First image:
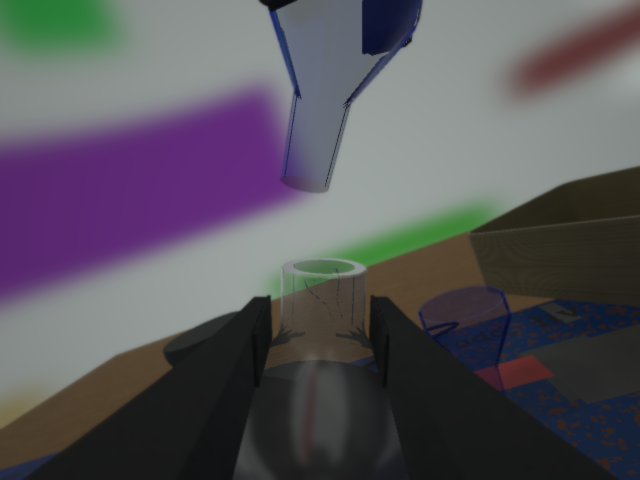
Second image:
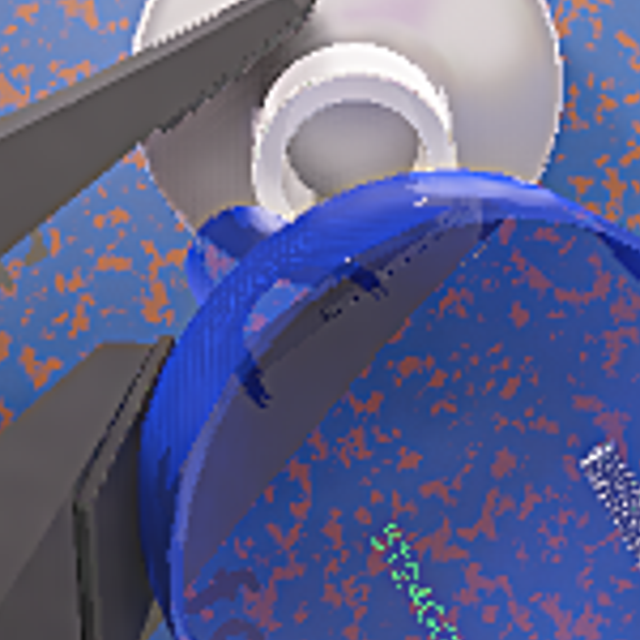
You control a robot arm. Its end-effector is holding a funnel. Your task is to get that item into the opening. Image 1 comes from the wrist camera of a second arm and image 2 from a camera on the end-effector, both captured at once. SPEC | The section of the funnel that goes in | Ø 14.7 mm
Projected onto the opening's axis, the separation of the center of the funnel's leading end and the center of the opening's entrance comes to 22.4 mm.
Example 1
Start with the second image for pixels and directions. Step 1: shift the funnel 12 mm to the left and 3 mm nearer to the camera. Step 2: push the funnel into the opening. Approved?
Not yet. That move goes the wrong way. Swing the funnel's rear end 18° to the left and 3° further from the camera, pivoting on its tip. Shift the funnel 12 mm to the right and 3 mm nearer to the camera. Then slide it straight in.
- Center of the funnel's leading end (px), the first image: (304, 185)
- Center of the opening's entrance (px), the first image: (324, 266)
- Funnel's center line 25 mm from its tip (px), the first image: (324, 90)
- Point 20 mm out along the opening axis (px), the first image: (325, 195)
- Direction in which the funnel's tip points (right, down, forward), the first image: [-0.19, 0.97, -0.13]
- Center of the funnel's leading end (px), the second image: (243, 262)
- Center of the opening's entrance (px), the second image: (355, 173)
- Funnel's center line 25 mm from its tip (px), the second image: (321, 345)
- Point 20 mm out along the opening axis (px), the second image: (360, 227)
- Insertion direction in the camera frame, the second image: [-0.08, -0.22, 0.97]
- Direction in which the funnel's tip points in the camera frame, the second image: [-0.39, -0.17, 0.90]
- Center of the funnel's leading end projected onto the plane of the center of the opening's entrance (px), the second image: (253, 197)
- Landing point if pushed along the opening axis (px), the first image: (302, 275)
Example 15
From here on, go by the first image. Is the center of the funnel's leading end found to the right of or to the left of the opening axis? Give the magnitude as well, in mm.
Left, 6 mm
